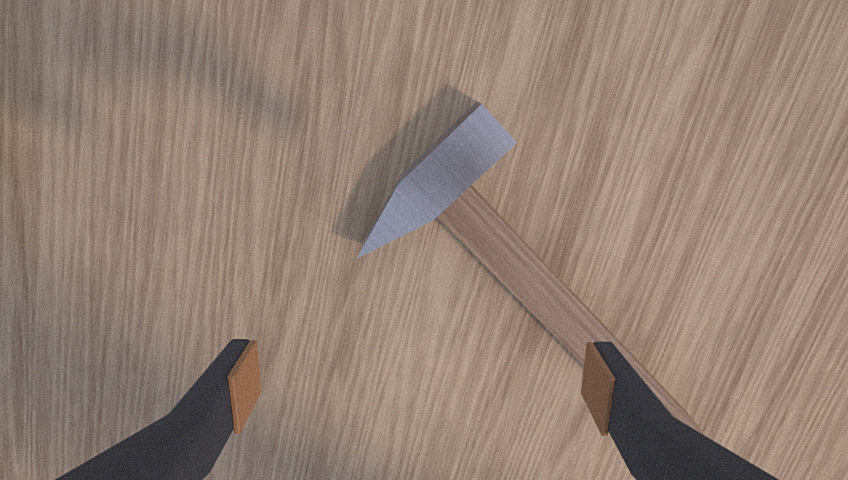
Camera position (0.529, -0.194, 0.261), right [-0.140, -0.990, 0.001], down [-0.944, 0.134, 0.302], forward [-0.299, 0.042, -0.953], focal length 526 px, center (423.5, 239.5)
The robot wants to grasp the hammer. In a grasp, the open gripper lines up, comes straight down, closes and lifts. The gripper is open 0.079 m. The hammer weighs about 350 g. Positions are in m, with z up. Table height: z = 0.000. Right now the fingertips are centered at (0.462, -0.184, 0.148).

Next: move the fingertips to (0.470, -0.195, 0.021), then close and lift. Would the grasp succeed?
Yes.
